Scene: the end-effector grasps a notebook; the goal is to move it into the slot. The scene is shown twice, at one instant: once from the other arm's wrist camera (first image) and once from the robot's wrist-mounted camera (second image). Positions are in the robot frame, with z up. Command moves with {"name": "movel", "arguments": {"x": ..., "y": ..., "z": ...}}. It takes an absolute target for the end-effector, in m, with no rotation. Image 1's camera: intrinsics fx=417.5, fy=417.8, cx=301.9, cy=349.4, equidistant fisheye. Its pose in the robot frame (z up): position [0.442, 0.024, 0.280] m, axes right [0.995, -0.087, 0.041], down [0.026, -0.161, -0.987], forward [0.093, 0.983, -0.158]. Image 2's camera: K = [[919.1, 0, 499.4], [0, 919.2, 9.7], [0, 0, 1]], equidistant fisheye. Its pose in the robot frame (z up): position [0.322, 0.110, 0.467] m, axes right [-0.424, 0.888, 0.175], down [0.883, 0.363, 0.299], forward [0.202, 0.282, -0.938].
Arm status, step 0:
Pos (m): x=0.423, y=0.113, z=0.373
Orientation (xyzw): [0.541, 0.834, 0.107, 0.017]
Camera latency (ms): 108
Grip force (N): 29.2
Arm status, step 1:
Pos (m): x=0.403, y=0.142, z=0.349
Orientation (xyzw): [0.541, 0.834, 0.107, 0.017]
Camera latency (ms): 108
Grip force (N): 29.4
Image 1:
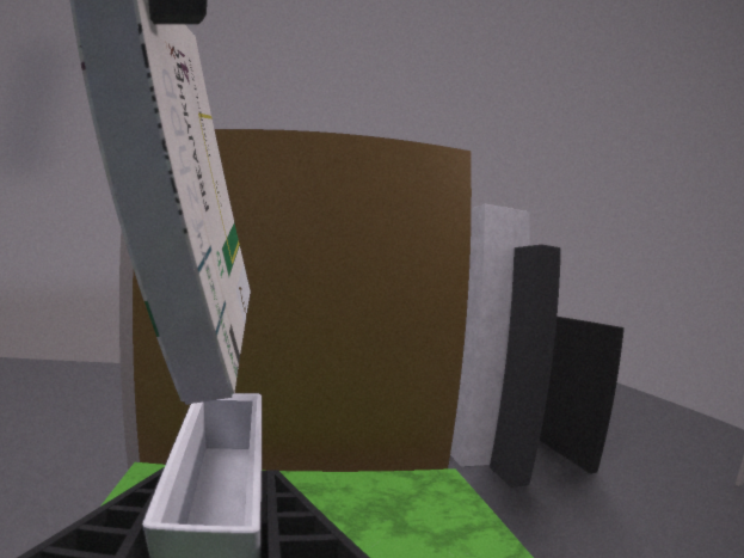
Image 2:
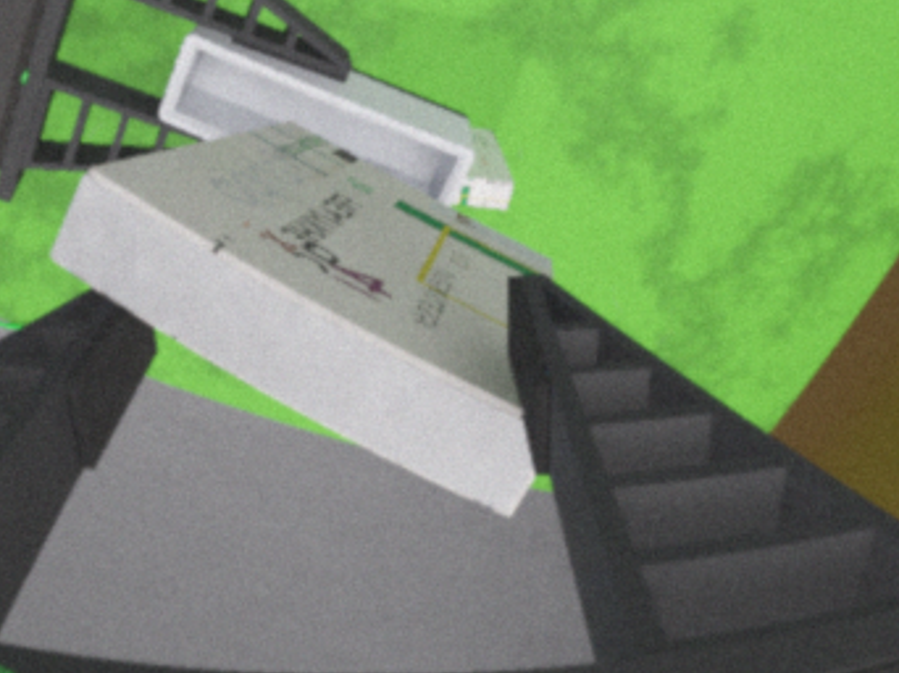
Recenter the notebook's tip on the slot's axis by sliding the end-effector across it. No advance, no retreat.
{"name": "movel", "arguments": {"x": 0.403, "y": 0.114, "z": 0.346}}
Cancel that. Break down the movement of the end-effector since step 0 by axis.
x=-0.020, y=0.029, z=-0.024
